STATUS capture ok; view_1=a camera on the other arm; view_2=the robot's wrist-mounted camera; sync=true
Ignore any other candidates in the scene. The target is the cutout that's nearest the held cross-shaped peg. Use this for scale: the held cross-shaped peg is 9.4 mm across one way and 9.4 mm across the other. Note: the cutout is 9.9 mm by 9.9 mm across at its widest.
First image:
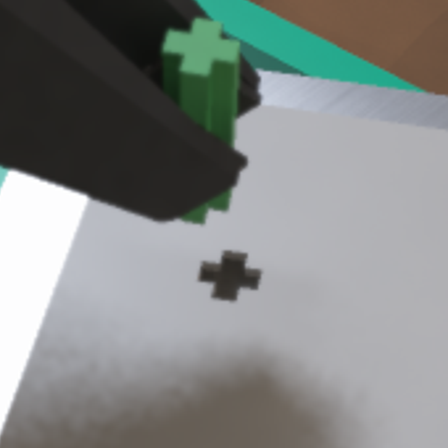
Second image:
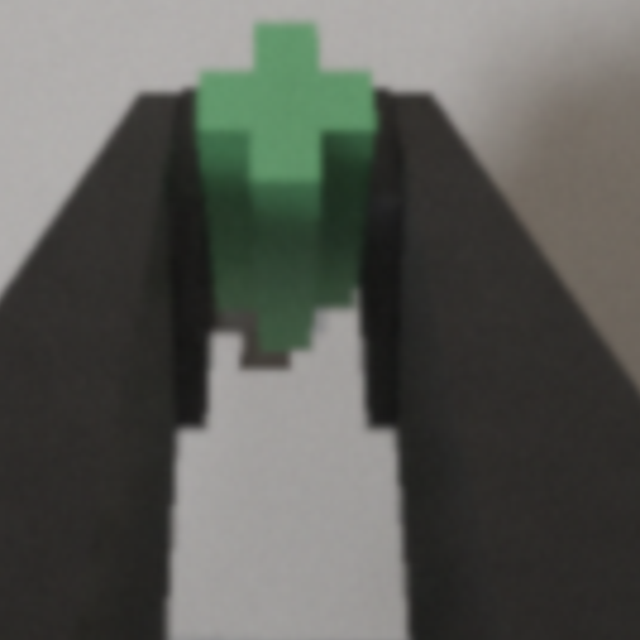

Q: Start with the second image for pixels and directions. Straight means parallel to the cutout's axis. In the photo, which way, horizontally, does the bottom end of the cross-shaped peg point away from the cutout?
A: Left
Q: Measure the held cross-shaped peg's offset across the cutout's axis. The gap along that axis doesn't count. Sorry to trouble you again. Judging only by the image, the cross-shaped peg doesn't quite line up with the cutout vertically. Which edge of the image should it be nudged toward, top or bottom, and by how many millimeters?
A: Top, 3.6 mm
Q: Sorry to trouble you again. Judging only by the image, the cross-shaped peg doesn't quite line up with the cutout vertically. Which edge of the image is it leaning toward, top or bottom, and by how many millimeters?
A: Bottom, 3.6 mm
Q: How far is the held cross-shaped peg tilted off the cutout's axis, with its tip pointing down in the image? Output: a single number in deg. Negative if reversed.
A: 3
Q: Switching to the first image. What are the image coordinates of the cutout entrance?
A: (229, 275)
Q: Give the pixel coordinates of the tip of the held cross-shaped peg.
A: (198, 197)
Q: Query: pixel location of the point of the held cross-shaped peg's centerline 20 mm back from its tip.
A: (200, 111)
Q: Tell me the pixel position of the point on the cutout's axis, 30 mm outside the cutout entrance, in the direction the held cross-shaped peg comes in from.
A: (226, 149)
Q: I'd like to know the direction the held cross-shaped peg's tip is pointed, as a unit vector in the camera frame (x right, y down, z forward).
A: [-0.08, 0.64, 0.76]
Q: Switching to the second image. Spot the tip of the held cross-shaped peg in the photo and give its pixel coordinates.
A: (286, 286)
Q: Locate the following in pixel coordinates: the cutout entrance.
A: (266, 310)
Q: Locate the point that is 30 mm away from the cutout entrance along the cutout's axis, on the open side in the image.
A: (229, 206)
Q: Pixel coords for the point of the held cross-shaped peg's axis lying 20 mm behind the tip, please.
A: (285, 186)
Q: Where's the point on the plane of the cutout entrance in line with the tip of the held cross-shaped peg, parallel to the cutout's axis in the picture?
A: (306, 353)
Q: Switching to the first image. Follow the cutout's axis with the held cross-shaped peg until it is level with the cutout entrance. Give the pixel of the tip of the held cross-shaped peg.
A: (203, 288)
